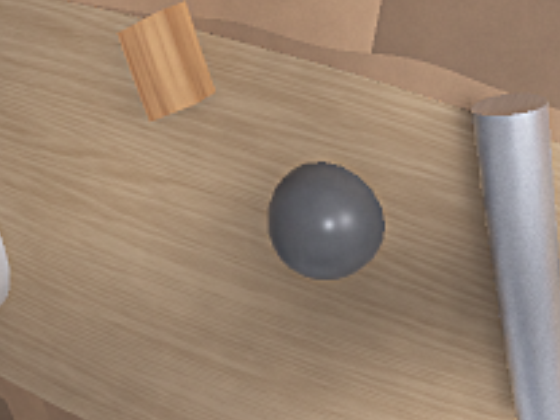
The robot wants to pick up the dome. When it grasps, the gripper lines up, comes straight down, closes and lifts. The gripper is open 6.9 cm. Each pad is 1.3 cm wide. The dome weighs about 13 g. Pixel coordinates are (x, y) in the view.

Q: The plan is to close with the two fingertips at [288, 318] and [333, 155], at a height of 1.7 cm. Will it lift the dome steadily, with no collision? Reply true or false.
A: false
